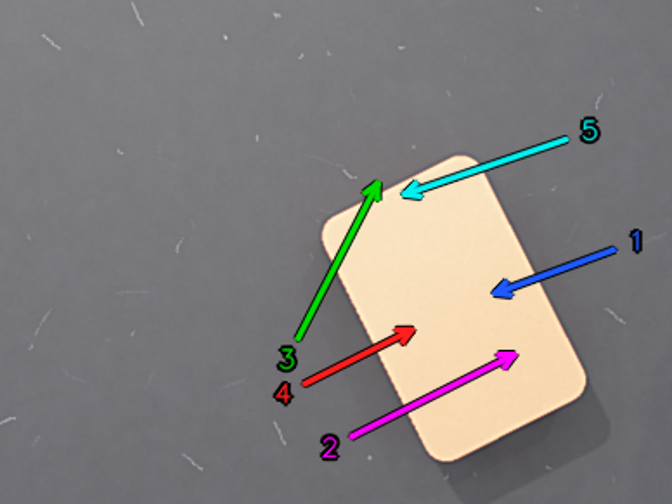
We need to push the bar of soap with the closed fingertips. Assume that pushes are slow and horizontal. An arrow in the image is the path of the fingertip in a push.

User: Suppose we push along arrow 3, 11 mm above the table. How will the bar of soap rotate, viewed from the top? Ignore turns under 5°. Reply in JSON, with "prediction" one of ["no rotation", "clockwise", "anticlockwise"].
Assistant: {"prediction": "clockwise"}
